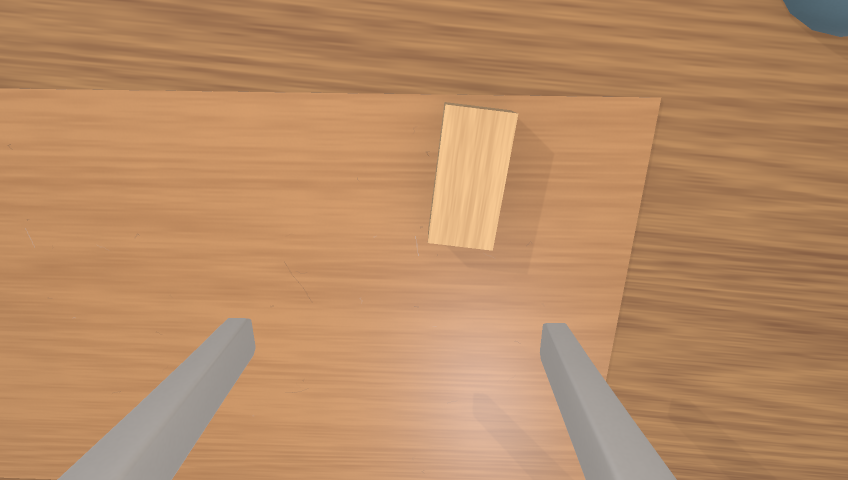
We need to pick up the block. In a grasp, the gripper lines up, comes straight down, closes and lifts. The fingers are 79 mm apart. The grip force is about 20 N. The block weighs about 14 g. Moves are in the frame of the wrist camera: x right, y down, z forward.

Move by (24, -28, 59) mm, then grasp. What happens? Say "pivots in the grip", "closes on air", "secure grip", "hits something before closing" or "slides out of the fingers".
secure grip

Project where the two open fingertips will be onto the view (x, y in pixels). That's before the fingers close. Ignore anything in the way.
(368, 235) and (561, 237)

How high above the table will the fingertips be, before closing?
6 mm

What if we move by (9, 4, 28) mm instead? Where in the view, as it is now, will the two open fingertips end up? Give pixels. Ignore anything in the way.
(311, 328) and (544, 332)

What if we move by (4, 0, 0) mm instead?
(269, 334) and (557, 338)

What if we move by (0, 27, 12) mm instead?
(268, 413) and (530, 418)

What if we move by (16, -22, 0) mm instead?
(310, 254) and (598, 257)

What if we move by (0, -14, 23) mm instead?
(281, 275) and (521, 278)

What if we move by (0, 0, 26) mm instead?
(284, 317) and (519, 320)

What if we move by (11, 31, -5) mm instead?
(286, 456) and (588, 463)

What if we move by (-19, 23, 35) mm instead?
(238, 376) and (459, 380)
